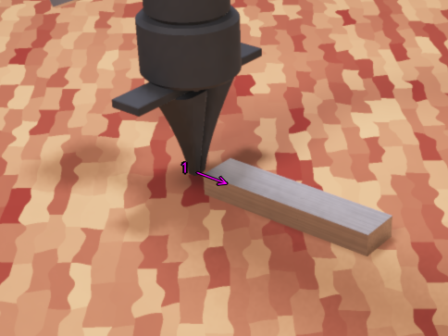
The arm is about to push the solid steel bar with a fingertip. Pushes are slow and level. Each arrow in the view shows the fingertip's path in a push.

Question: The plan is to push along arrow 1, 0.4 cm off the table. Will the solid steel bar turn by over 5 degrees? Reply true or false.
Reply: false
